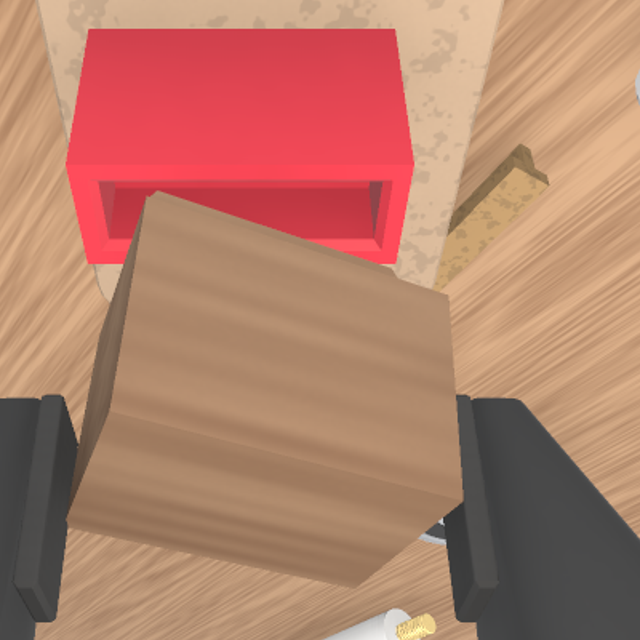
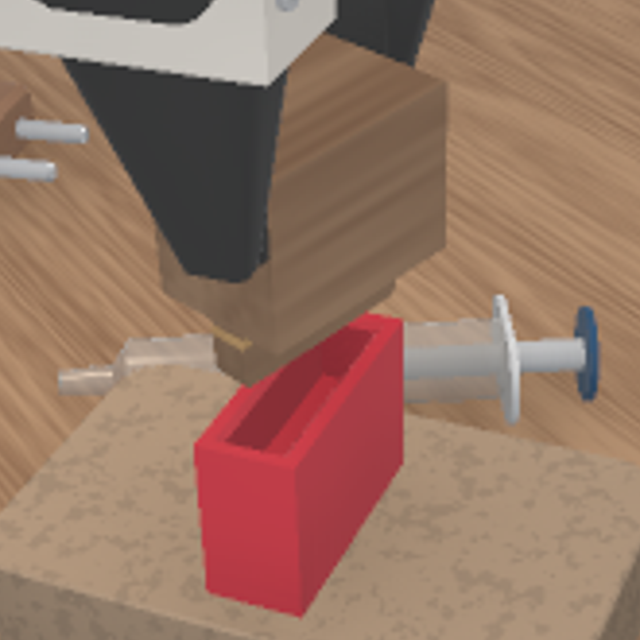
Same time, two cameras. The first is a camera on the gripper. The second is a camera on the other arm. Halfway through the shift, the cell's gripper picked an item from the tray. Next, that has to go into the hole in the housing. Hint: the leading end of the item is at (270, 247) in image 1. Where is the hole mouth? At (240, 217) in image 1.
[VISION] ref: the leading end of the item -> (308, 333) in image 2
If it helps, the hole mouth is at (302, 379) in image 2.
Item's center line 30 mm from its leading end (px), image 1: (255, 463)
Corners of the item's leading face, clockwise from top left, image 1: (157, 190), (391, 268), (369, 298), (145, 226)
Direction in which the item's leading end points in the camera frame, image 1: [0.06, -0.87, 0.50]
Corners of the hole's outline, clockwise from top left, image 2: (320, 315), (375, 326), (282, 451), (223, 437)
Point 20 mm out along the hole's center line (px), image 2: (297, 256)
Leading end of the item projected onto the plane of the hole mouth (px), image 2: (309, 366)
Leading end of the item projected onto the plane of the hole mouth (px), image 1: (269, 214)

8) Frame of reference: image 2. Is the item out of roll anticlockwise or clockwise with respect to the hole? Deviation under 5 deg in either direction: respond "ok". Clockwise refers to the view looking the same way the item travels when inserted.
Clockwise

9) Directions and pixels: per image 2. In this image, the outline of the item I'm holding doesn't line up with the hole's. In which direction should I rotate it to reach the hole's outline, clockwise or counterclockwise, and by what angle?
Counterclockwise, 21°.

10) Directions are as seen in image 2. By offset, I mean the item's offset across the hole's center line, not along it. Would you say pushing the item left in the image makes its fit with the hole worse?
No

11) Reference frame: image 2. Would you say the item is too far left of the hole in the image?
No

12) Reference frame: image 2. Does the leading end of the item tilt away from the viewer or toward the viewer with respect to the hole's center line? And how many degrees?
Away, 3 deg

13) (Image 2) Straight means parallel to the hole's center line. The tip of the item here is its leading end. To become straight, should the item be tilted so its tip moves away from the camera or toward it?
It should be tilted so its tip moves toward the camera.

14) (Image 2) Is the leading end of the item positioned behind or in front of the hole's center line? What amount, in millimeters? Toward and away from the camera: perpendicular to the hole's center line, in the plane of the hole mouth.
Behind, 3 mm

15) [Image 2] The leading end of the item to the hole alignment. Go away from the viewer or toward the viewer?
Toward

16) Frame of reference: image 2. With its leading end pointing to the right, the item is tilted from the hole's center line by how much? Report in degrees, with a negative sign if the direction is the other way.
+1

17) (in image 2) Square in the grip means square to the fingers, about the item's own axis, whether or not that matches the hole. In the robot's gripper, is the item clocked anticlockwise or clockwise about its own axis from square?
Clockwise

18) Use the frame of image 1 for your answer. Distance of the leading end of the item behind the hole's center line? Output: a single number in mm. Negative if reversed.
0

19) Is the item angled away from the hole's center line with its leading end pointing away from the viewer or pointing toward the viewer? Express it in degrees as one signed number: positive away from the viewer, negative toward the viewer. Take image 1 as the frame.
-1
